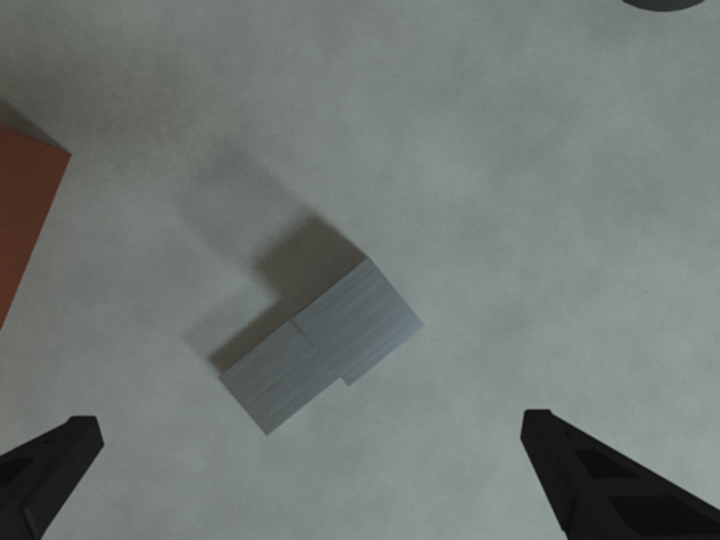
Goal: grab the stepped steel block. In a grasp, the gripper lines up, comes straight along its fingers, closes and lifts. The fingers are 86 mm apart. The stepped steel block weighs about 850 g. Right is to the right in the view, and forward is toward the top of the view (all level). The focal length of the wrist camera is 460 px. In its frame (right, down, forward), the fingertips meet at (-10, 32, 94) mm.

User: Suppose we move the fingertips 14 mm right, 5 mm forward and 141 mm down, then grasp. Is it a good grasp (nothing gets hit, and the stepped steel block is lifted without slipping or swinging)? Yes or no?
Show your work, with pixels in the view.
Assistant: Open fingertips: (283, 312) and (450, 309)
Their height above the table: 14 mm
Way in: clear.
The fingers overlap it by 34 mm from their tips.
Width at the pads: 62 mm
Once gripped, the pads press on it about 25° from head-on.
Weight: about 850 g
Center of mass: (336, 331)
The pads can hold that.
Answer: Yes

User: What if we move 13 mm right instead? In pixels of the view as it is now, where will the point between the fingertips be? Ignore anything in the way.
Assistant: (376, 426)

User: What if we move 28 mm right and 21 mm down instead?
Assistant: (429, 394)
